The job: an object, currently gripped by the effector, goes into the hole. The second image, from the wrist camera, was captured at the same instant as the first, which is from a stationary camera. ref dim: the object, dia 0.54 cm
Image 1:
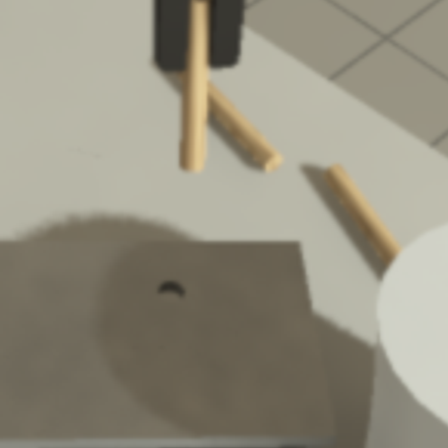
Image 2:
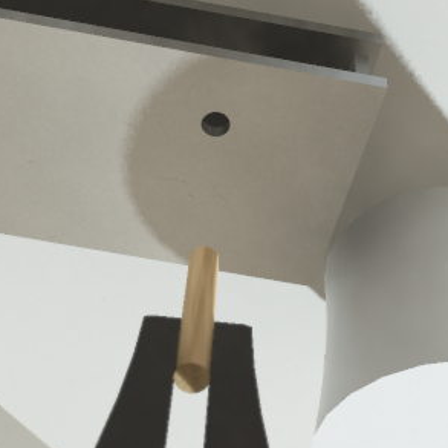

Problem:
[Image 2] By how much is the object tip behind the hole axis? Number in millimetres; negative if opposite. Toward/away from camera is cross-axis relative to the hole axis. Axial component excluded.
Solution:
0.8

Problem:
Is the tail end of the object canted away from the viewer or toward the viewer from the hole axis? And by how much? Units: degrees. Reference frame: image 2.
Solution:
toward, 16°

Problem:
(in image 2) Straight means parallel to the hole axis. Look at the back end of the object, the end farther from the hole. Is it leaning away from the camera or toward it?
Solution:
Toward it

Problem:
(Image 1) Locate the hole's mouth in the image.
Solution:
[171, 291]

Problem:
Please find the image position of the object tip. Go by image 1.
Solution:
[191, 165]

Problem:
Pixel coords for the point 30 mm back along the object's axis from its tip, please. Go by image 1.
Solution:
[196, 39]

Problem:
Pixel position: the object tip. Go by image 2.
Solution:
[204, 259]

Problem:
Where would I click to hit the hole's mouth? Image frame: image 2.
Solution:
[215, 124]

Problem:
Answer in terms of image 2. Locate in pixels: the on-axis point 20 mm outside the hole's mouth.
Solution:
[210, 185]

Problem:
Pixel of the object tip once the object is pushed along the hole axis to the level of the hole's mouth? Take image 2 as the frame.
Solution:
[215, 127]

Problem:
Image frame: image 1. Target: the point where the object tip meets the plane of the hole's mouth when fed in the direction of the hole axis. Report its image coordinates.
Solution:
[172, 294]
